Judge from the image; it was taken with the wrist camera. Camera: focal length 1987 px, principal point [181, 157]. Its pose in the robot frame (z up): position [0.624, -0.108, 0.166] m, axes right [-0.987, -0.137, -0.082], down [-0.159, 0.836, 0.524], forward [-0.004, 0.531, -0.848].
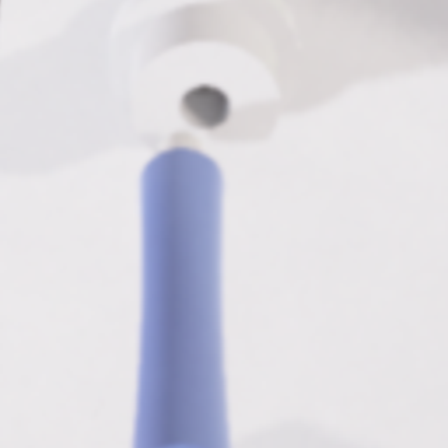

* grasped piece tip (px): [181, 145]
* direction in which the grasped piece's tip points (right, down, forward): [0.00, -0.54, 0.84]
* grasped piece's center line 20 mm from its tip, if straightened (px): [181, 290]
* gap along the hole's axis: 1.6 mm
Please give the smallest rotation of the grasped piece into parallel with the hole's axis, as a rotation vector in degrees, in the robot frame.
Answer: [0, 0, 0]
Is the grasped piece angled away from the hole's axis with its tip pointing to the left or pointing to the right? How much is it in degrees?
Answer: 0°
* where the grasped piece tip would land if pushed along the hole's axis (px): [181, 135]
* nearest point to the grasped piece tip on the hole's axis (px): [205, 117]
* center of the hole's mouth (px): [205, 107]
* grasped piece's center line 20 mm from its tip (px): [181, 290]
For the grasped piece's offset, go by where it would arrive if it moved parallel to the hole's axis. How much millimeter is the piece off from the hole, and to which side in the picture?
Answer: 2.0 mm to the left
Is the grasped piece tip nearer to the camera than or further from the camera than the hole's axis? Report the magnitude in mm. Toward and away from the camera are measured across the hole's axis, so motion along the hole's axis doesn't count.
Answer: further, 2.7 mm
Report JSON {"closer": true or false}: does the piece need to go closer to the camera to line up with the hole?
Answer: {"closer": true}
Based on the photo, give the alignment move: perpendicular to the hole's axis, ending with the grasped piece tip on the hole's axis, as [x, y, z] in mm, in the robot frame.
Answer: [-1.5, -2.9, -0.1]
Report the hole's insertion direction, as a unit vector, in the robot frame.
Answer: [0.08, 0.00, -1.00]
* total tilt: 0°
